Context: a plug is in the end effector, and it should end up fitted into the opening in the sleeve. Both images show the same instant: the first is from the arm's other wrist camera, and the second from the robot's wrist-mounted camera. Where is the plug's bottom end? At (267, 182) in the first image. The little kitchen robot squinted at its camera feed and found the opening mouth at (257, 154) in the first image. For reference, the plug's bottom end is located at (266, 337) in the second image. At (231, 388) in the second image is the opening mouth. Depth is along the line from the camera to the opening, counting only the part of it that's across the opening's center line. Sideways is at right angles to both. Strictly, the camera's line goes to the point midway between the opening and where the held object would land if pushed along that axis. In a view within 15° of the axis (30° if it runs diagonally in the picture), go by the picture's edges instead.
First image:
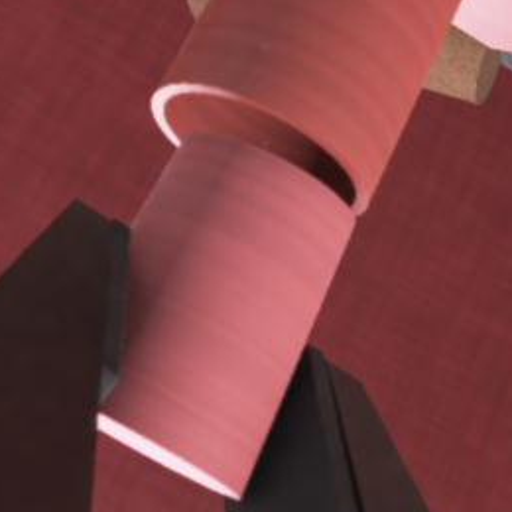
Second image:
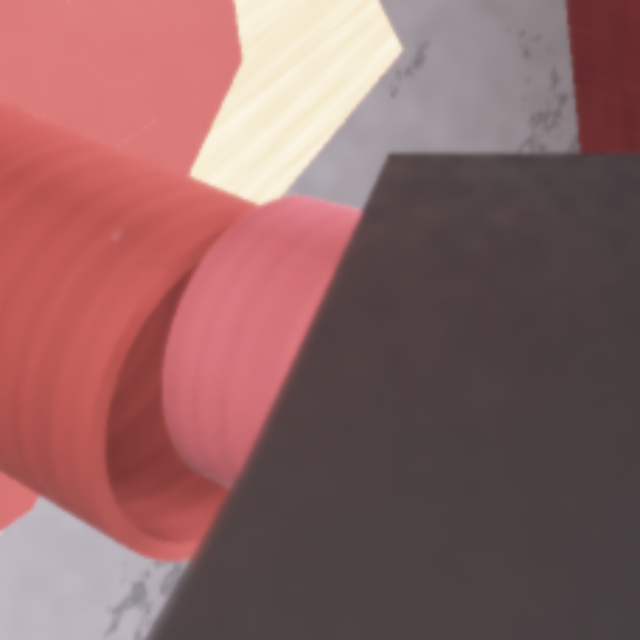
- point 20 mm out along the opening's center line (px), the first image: (174, 317)
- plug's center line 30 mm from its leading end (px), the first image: (140, 434)
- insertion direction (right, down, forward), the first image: [0.45, -0.79, 0.42]
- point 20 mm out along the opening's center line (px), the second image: (440, 493)
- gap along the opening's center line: 1.0 mm
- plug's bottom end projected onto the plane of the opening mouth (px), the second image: (257, 333)
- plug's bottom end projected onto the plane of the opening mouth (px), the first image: (271, 175)
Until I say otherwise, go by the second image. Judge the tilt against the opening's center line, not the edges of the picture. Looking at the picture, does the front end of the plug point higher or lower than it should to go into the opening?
lower
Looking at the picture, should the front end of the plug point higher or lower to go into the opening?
higher
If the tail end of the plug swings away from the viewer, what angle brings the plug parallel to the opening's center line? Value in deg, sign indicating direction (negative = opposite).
-2.3
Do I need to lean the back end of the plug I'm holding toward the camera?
Yes.
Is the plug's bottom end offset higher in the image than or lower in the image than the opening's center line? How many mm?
higher, 4.3 mm
